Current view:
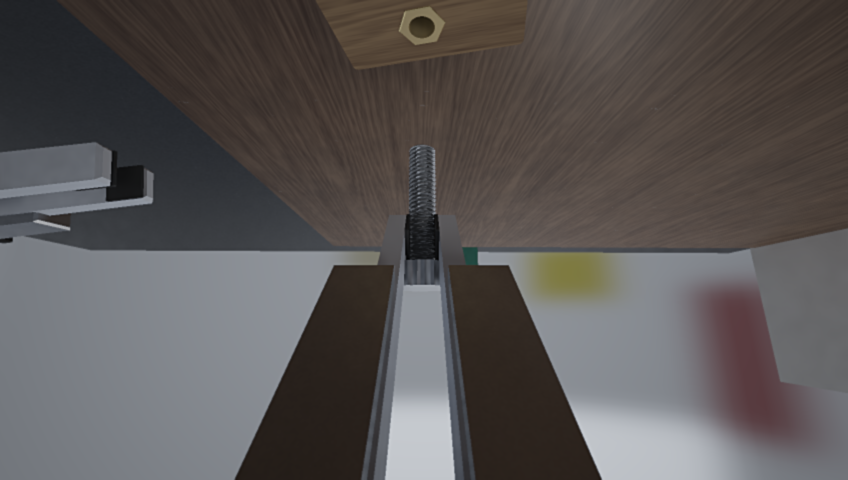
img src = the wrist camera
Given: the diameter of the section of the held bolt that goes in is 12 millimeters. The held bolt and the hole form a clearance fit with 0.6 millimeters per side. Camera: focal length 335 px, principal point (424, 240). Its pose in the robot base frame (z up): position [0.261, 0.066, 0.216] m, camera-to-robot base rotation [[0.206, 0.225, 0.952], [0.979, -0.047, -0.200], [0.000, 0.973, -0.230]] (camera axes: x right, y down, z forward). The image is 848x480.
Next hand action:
It's lined up and straight, so slide it straight in.

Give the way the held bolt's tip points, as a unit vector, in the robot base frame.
[0.00, 0.00, -1.00]

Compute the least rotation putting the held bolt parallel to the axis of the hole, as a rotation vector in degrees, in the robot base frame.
[0, 0, 0]

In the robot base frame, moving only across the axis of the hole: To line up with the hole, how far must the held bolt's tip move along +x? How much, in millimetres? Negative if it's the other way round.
-0.2

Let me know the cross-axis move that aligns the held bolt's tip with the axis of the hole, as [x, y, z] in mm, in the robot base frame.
[-0.2, -0.3, 0.0]

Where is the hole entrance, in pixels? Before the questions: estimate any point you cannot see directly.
(421, 27)

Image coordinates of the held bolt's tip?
(422, 150)

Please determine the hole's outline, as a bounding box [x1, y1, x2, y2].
[408, 16, 434, 38]

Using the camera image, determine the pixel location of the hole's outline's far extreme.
(421, 38)

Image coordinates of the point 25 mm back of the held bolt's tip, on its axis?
(422, 202)

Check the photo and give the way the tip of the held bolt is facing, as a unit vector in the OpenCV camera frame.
[0.00, -0.97, 0.23]

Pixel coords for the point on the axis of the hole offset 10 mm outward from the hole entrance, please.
(421, 44)

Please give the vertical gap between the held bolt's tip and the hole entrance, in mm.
67.0

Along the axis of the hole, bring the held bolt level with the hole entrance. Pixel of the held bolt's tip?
(422, 27)

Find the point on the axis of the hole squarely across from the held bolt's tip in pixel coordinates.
(421, 150)

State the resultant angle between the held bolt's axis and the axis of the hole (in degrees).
0
